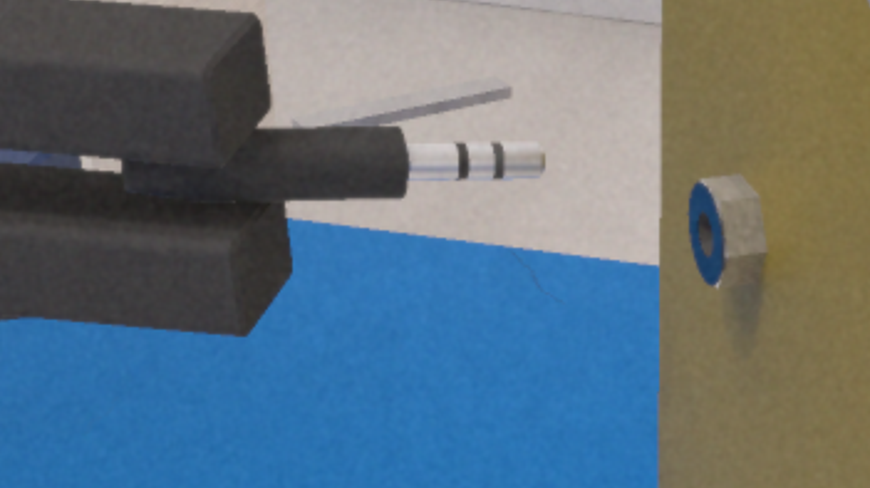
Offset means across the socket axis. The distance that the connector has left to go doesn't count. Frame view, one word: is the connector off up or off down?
up
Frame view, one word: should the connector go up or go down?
down
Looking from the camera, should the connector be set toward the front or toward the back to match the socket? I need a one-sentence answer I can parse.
It should be set toward the front.
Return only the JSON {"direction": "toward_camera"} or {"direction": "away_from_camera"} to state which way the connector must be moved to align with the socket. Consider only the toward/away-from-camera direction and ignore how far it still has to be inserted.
{"direction": "toward_camera"}
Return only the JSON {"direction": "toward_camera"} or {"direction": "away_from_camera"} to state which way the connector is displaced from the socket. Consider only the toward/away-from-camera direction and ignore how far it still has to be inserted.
{"direction": "away_from_camera"}
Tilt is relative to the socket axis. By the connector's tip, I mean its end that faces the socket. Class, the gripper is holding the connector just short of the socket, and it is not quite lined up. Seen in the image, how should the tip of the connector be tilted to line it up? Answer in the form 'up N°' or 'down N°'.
up 5°
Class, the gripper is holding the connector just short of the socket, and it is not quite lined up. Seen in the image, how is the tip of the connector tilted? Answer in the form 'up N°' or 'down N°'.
down 5°
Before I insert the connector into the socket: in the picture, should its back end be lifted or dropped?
Dropped
